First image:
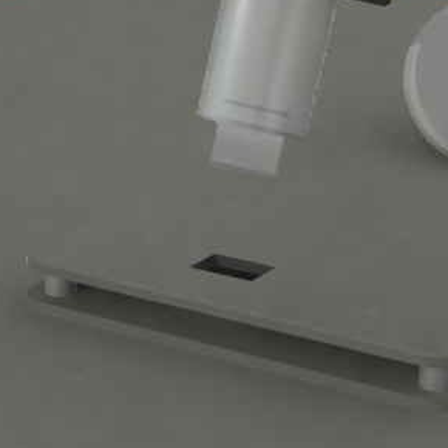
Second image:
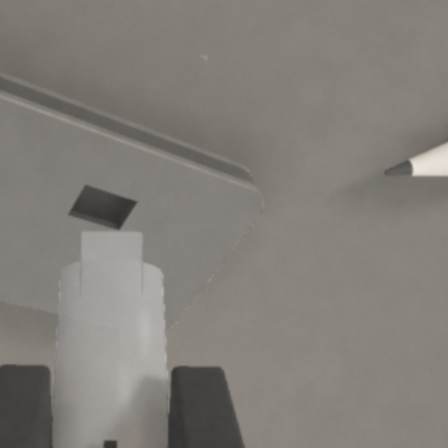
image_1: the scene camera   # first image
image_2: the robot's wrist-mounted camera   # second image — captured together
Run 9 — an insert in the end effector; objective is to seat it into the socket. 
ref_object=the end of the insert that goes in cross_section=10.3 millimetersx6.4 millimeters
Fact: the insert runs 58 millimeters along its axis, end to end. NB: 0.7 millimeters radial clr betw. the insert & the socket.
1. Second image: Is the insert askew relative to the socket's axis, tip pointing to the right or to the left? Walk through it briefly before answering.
Tip at (111, 243)
30 mm back along its center line: (110, 396)
If it were straight, that would be at (148, 378)
The difference has a component of 42.0 px to the left
At about 6.87 px/mm, that's 42.0 / 6.87 = 6.1 mm
Its tail end leans asin(6.1 / 30) = 12° that way, so its tip points to the right
Answer: right
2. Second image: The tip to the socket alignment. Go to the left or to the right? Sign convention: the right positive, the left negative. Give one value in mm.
+0.1
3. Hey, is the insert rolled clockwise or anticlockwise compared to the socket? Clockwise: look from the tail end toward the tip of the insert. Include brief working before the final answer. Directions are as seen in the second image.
Across its tip, its midline runs from (83, 242) to (140, 243)
Matched to the socket, that would run from (86, 233) to (136, 252)
So it's rolled about 28° anticlockwise
Answer: anticlockwise
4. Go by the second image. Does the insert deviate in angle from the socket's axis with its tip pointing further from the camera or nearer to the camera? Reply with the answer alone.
nearer
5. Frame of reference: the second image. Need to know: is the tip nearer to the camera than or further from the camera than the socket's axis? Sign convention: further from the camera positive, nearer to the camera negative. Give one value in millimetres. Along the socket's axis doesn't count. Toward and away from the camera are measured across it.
-7.1
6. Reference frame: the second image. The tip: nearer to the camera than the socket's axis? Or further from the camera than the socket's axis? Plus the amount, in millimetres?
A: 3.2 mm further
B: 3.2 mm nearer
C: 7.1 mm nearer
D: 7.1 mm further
C
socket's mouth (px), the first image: (232, 267)
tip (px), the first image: (242, 170)
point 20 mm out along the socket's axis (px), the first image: (235, 147)
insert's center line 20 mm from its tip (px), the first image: (270, 42)
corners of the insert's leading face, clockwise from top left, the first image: (212, 160), (273, 174), (273, 180), (209, 166)
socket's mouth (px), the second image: (102, 208)
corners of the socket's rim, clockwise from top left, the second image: (85, 184), (137, 201), (119, 230), (67, 214)
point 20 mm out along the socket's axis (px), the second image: (121, 277)
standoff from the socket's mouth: 18.4 mm
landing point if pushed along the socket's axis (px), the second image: (94, 180)
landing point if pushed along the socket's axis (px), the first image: (239, 282)
